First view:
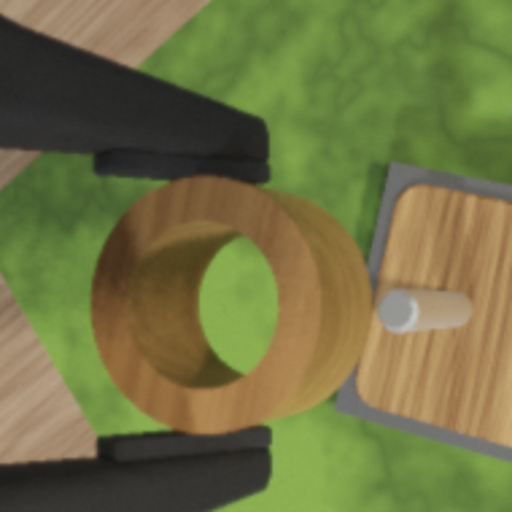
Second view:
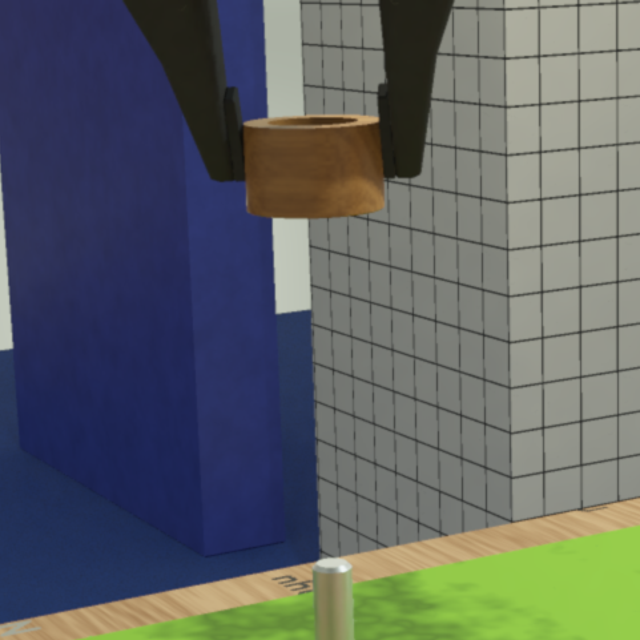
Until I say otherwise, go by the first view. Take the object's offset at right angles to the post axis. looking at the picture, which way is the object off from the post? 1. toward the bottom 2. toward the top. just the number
2
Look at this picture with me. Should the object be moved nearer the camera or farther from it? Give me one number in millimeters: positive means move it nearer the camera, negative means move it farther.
-4.7 mm
